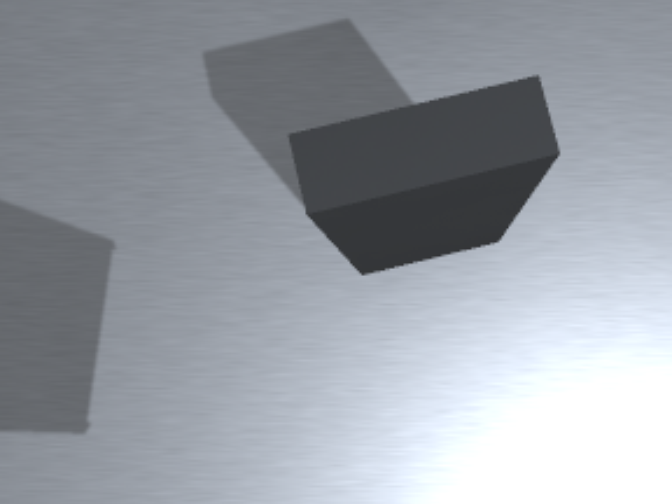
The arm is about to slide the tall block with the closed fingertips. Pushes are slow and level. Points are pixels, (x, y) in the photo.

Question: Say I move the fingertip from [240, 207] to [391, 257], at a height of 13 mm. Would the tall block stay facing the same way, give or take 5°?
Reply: No.
